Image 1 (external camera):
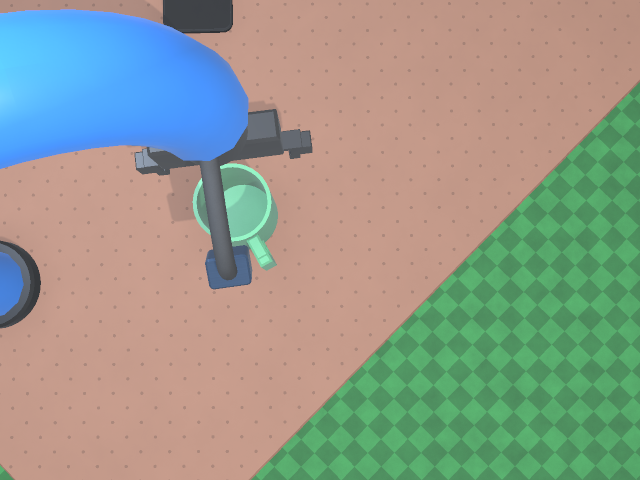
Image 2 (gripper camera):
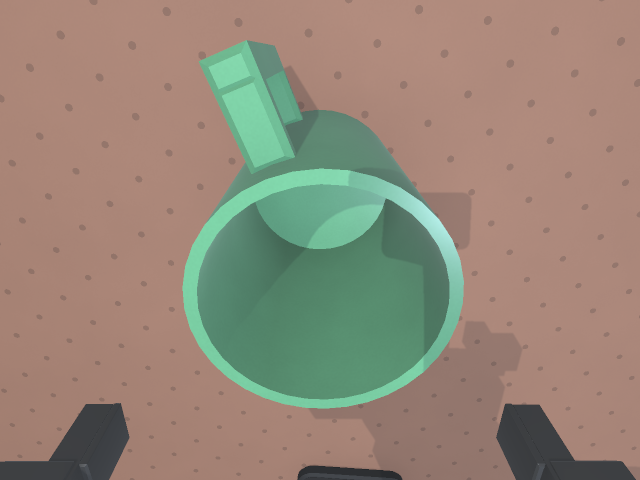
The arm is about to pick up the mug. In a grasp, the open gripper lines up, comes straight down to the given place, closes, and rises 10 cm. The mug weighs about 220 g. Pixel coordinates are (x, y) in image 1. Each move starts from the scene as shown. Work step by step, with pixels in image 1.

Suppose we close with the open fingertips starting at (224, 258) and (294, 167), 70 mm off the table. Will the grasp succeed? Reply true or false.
Way in: clear.
The fingers overlap it by 33 mm from their tips.
Width at the pads: 61 mm
Once gripped, the pads press on it about 10° from head-on.
Weight: about 220 g
Center of mass: (242, 216), 16 mm horizontally from the middle of where it's gripped
The pads can hold that.
Answer: true

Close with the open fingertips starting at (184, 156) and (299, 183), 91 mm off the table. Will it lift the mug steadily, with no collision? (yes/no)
Way in: clear.
The fingers overlap it by 11 mm from their tips.
They meet a corner or a slope.
That's too steep for friction to hold.
Answer: no

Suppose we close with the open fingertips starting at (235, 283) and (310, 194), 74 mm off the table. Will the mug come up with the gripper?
Way in: clear.
The fingers overlap it by 16 mm from their tips.
Width at the pads: 12 mm
Once gripped, the pads press on it head-on.
Weight: about 220 g
Center of mass: (242, 216), 46 mm horizontally from the middle of where it's gripped
The pads can hold that.
Answer: Yes

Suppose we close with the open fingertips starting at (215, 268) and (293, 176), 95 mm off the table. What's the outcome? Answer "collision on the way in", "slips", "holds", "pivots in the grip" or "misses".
Way in: clear.
The fingers overlap it by 7 mm from their tips.
They meet a corner or a slope.
That's too steep for friction to hold.
Answer: slips

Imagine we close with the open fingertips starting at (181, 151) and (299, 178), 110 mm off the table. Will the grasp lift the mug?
Way in: clear.
Between the pads: nothing. They close 7 mm short of it.
Answer: No.
